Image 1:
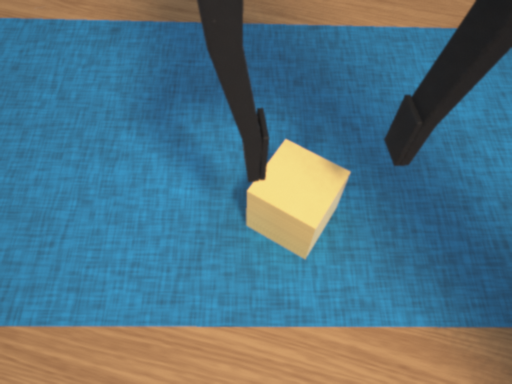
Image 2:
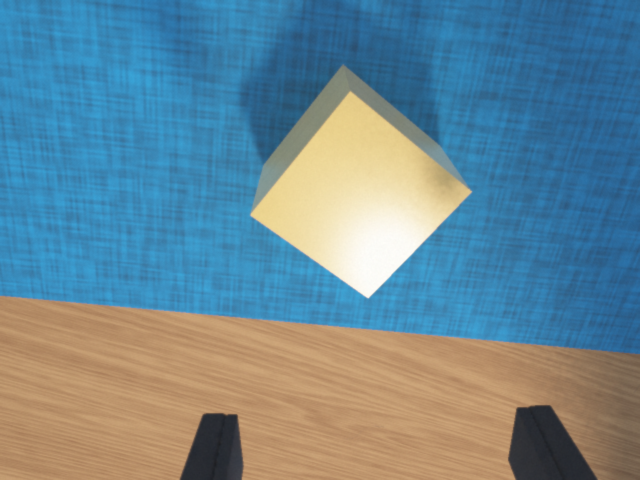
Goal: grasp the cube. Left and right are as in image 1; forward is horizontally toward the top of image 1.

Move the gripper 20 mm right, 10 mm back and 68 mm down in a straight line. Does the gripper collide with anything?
No.
